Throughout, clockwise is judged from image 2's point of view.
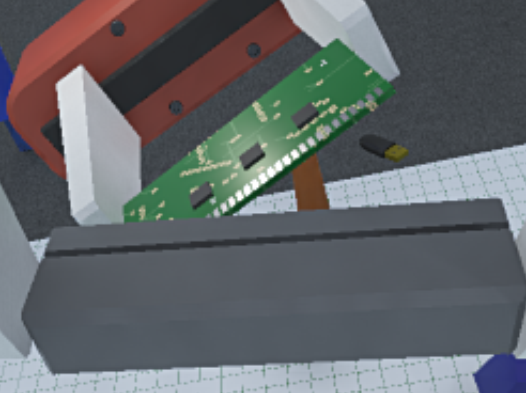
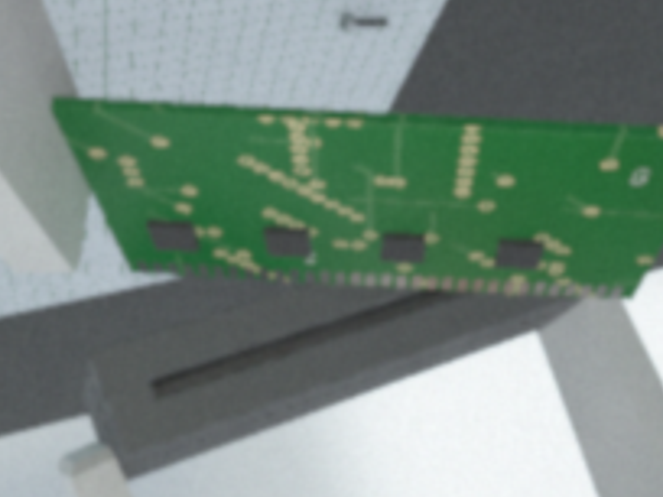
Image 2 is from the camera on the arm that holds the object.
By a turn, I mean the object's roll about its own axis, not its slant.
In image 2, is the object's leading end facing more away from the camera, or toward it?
Away

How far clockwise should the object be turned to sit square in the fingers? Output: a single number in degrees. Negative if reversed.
-3

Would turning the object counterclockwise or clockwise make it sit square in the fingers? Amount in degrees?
Counterclockwise, 3 degrees
